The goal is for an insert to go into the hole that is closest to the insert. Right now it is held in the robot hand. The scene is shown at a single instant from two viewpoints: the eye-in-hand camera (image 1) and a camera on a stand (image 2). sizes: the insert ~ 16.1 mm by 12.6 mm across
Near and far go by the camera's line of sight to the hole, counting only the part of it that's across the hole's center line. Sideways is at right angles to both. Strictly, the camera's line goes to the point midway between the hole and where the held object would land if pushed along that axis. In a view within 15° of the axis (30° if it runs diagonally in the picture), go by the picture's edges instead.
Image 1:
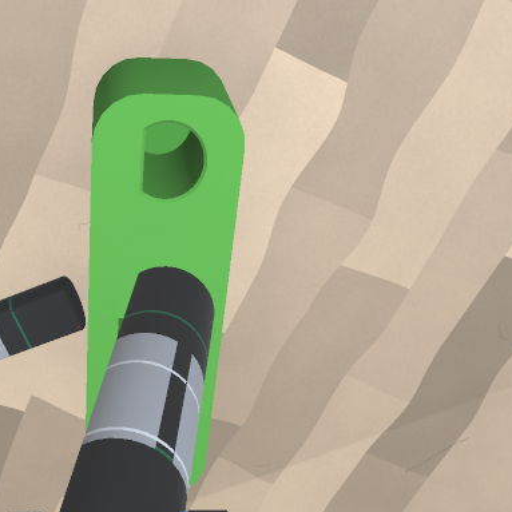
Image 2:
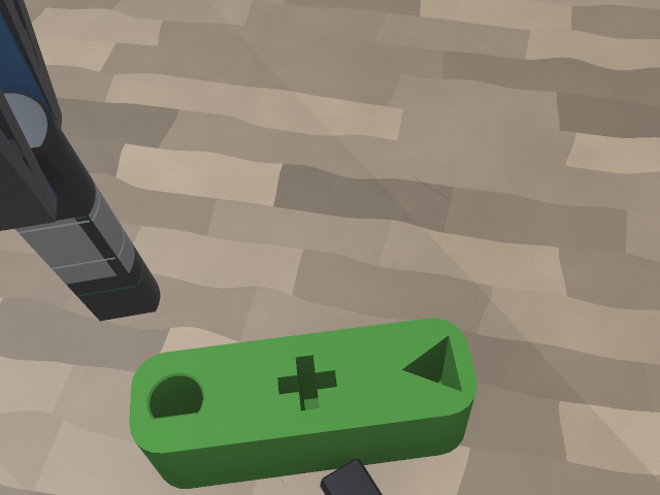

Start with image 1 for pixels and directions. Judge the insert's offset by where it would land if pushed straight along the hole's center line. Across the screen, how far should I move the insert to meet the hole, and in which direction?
4 mm to the right
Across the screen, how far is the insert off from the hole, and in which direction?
4 mm to the left
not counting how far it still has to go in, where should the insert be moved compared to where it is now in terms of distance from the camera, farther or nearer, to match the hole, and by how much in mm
nearer, 3 mm
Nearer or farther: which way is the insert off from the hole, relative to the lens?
Farther
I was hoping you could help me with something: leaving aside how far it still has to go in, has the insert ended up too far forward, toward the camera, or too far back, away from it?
back
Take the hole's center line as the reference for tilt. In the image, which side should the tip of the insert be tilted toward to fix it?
Left
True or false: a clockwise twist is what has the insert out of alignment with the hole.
False
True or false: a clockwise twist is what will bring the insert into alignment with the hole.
True
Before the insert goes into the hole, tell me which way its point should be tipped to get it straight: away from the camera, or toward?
Toward
